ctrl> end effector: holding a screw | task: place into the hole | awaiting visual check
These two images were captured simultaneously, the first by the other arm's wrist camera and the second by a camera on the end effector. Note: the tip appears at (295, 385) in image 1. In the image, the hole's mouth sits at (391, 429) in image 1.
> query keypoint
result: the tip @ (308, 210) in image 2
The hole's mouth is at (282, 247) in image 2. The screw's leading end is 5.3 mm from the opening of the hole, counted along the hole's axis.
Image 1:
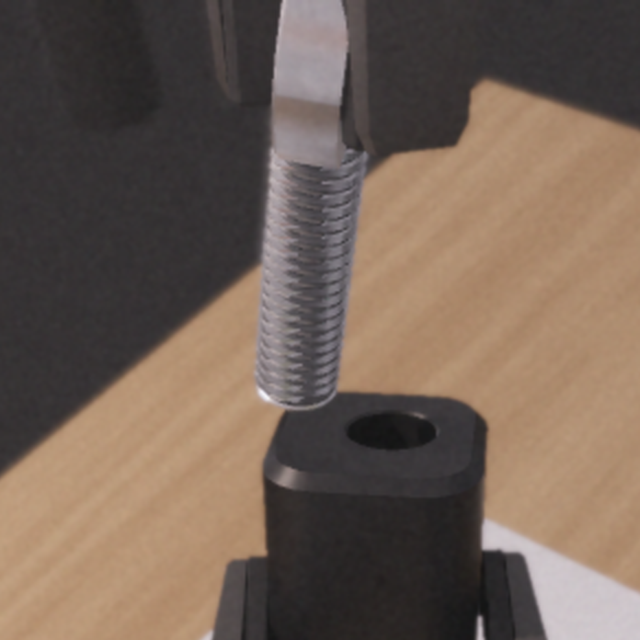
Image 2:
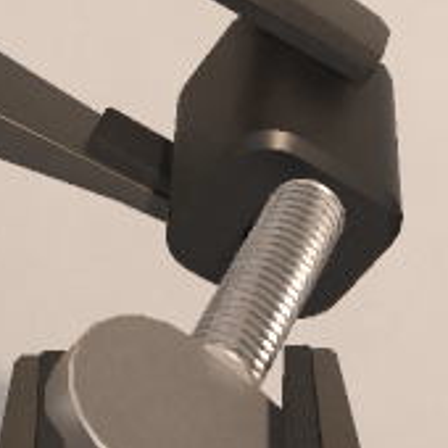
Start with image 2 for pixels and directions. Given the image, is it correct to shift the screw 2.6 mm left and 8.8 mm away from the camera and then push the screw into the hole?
Not yet. Swing the screw's rear end 18° right and 2° away from the camera, pivoting on its tip. Then make that move, and slide it straight in.
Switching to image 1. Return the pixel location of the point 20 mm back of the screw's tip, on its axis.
(313, 199)
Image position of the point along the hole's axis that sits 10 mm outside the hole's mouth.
(392, 330)
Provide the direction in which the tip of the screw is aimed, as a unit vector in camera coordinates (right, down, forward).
[-0.14, 0.63, 0.77]
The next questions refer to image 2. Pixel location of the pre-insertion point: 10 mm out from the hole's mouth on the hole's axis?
(282, 309)
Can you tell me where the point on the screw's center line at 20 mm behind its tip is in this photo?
(242, 330)
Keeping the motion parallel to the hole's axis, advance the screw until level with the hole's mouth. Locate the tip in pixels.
(308, 179)
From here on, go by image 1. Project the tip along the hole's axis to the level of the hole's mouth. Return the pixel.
(297, 437)
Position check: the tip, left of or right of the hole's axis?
Left
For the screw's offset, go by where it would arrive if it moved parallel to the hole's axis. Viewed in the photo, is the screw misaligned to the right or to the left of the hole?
Left
